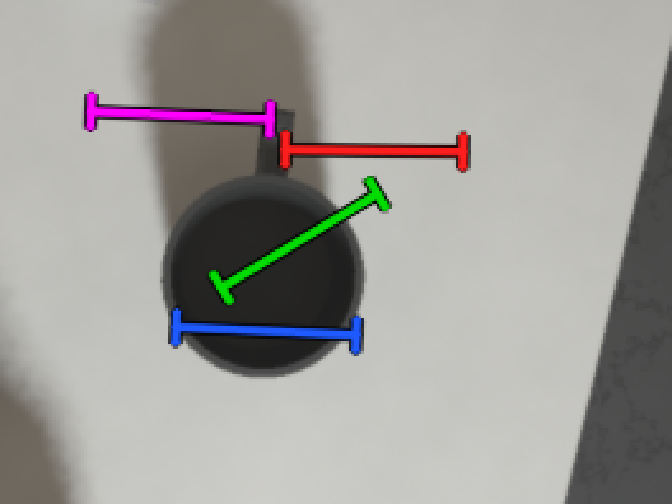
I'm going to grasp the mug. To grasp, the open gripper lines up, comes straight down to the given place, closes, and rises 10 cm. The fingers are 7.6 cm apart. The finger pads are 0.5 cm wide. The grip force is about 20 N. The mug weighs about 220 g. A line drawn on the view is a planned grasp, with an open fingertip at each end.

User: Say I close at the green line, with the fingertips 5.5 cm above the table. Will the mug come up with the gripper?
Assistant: Yes
